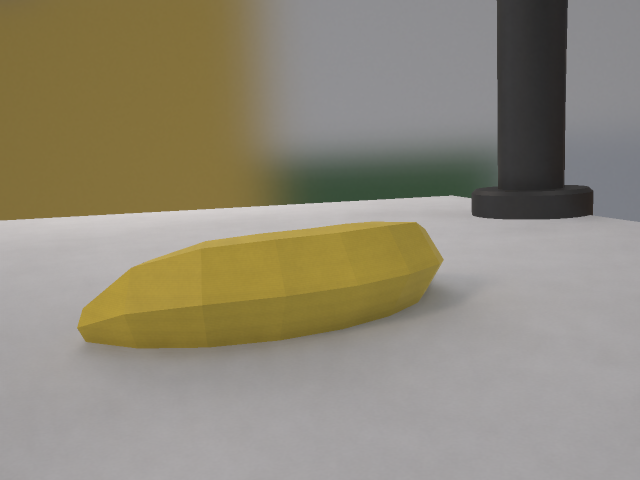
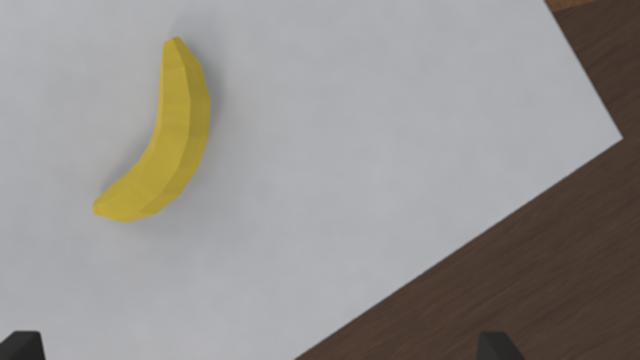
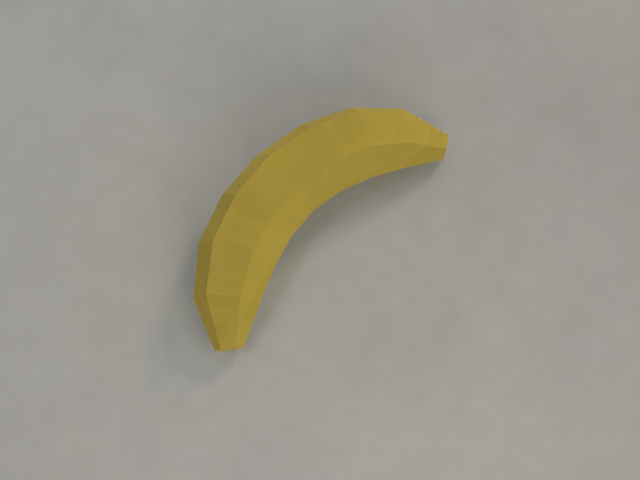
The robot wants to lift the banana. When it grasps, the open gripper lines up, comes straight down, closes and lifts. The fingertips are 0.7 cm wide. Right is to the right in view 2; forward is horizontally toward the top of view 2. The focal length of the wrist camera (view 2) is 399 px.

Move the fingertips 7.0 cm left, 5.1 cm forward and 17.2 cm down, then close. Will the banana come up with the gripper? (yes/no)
yes

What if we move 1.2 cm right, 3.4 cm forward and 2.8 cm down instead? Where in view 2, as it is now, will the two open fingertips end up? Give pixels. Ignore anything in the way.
(128, 183) and (490, 186)

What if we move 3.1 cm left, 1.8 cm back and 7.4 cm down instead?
(91, 270) and (338, 271)

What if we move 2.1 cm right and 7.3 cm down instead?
(205, 232) and (458, 234)
